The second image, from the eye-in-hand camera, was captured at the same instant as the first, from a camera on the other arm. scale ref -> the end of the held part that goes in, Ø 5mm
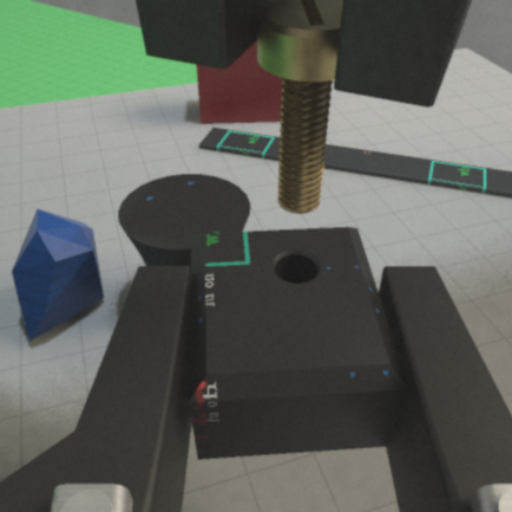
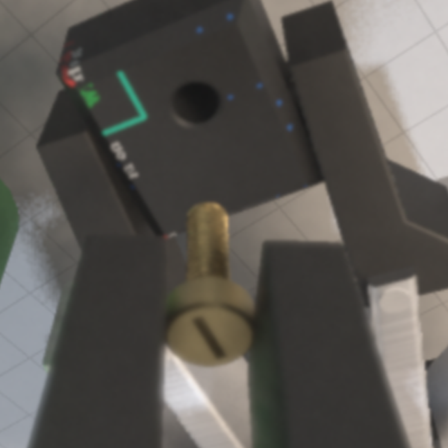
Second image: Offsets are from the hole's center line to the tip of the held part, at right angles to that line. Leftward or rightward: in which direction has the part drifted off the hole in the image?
Rightward
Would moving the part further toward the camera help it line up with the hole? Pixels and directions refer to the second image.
Yes
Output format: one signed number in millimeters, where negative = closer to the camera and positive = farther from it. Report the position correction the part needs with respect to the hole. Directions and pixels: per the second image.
-6.4
